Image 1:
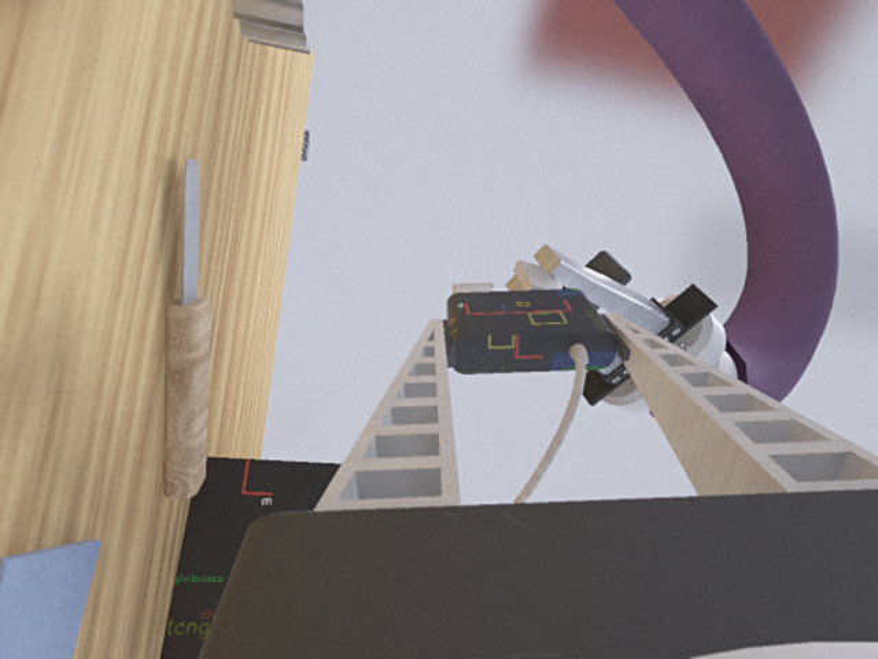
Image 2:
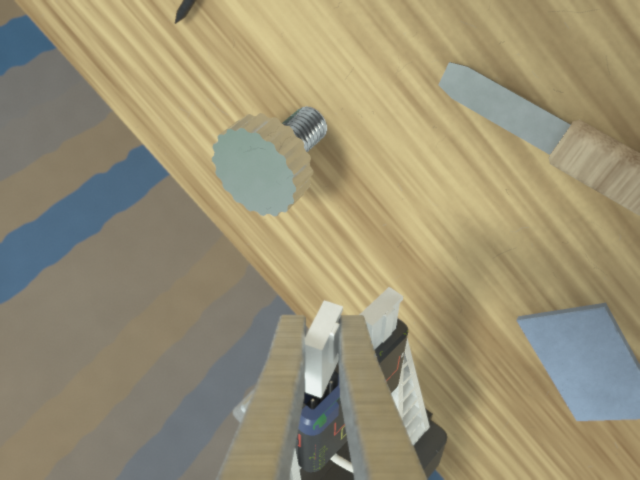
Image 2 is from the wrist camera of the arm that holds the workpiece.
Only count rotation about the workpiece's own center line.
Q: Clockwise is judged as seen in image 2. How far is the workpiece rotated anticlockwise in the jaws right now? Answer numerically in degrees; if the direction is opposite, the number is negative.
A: -21.9
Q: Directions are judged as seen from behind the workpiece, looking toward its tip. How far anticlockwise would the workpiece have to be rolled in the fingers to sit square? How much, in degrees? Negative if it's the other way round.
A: 21.9
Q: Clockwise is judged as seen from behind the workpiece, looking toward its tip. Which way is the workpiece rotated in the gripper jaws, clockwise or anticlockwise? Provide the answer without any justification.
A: Clockwise
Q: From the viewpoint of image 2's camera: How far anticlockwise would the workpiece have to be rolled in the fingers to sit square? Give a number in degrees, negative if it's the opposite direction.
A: 21.9
